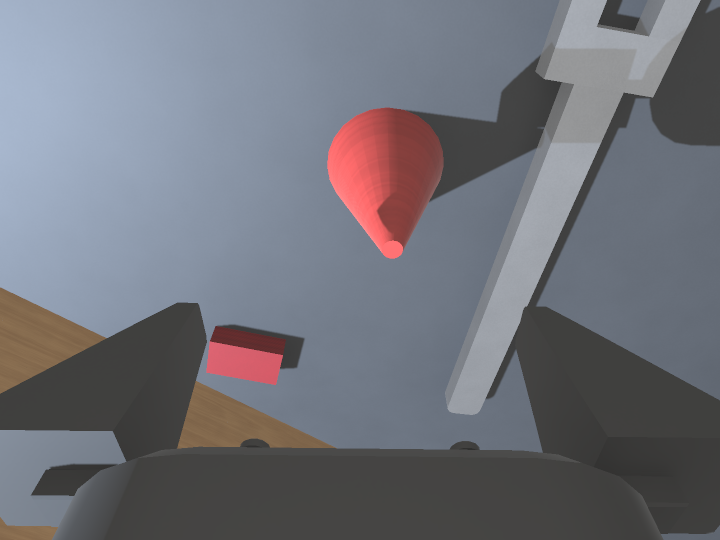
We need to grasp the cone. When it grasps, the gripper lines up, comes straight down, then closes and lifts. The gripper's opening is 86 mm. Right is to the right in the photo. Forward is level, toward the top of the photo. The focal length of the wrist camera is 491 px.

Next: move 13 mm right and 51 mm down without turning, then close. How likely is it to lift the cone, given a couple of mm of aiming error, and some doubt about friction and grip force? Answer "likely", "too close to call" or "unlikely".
likely

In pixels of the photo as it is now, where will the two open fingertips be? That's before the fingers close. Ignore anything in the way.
[277, 227] and [518, 229]

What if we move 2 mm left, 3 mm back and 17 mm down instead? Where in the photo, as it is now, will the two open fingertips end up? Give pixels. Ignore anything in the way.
[213, 292] and [497, 294]

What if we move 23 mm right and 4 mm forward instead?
[285, 312] and [606, 315]

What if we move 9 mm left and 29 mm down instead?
[200, 262] and [468, 265]

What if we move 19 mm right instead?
[272, 321] and [589, 325]
